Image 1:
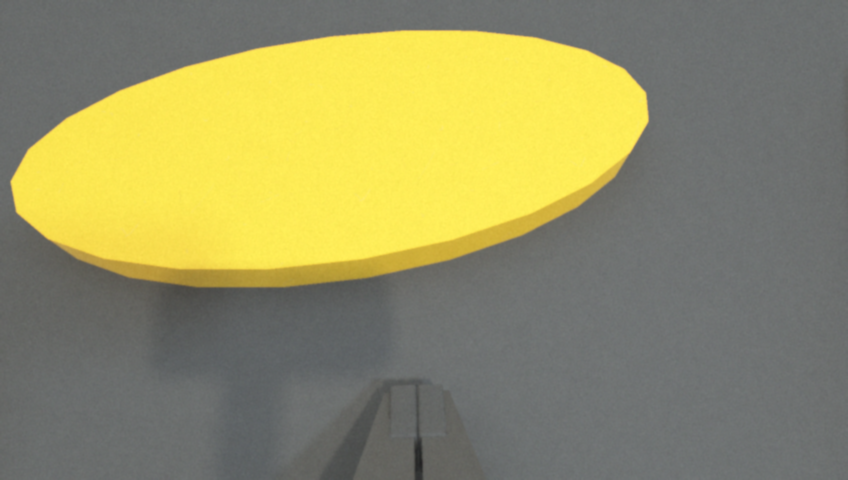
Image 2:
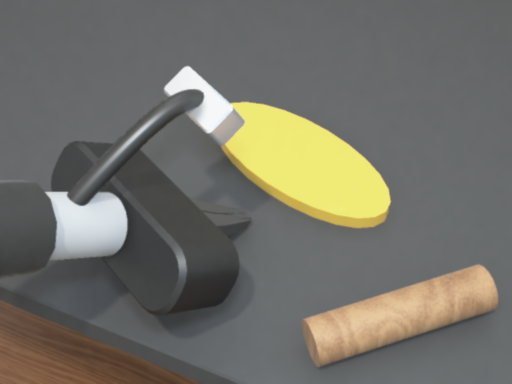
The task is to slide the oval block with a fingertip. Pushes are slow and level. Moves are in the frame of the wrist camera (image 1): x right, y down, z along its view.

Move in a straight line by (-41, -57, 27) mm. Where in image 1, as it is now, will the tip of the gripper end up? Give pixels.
(280, 184)

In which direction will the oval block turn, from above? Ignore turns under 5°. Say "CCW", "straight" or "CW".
CW
